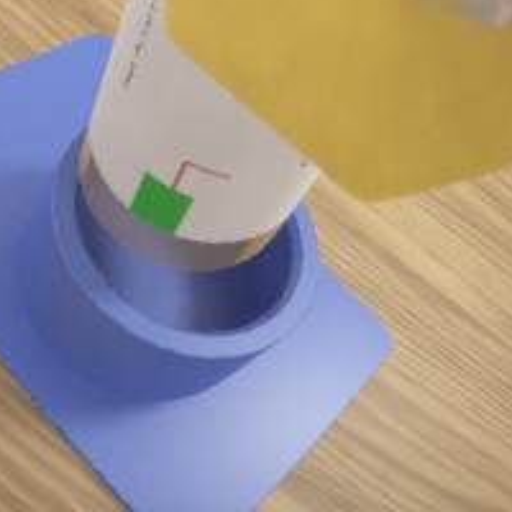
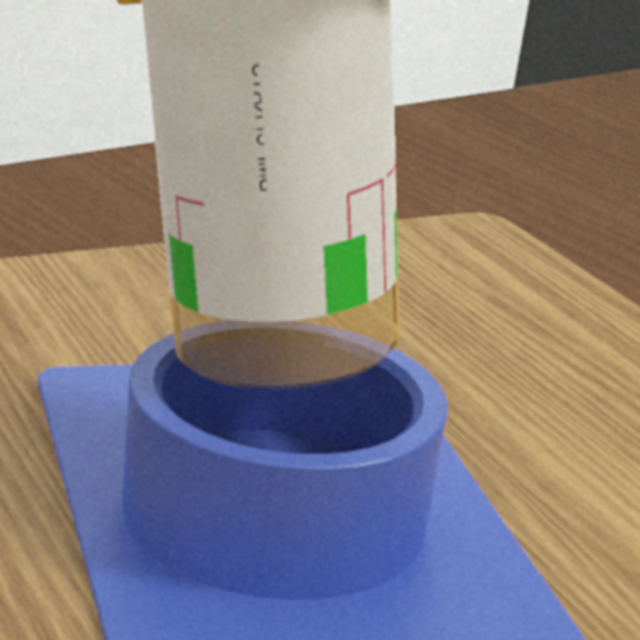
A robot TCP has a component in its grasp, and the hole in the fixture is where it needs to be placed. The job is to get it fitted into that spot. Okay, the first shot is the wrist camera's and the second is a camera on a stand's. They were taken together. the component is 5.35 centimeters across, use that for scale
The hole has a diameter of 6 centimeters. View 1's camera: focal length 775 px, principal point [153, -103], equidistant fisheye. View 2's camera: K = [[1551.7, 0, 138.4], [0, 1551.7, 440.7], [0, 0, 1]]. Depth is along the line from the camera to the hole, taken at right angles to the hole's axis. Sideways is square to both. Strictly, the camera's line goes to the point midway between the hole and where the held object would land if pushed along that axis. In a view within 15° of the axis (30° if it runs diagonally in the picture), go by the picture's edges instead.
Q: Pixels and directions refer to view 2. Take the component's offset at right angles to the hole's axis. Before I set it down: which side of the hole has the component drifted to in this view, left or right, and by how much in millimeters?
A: Left, 1.4 millimeters

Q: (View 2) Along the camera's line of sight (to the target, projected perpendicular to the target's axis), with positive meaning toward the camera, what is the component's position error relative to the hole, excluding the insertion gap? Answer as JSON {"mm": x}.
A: {"mm": -9.7}

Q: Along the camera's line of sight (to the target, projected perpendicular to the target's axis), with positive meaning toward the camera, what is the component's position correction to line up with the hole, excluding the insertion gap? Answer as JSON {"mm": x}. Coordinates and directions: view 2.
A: {"mm": 9.7}

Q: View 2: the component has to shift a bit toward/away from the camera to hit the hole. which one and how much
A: toward, 9.7 mm

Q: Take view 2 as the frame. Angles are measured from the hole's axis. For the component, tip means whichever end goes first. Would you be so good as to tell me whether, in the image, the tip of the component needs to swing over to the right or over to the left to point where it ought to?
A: It needs to swing 9° over to the left.

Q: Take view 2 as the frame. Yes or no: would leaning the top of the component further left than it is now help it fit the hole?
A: no

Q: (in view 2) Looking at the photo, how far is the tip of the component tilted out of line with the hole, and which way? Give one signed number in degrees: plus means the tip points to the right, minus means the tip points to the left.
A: 9°

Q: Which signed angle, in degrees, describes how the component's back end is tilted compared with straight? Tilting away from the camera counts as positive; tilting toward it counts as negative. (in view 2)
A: +2°

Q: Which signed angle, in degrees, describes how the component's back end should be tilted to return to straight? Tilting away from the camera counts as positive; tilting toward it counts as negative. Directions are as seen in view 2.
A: -2°
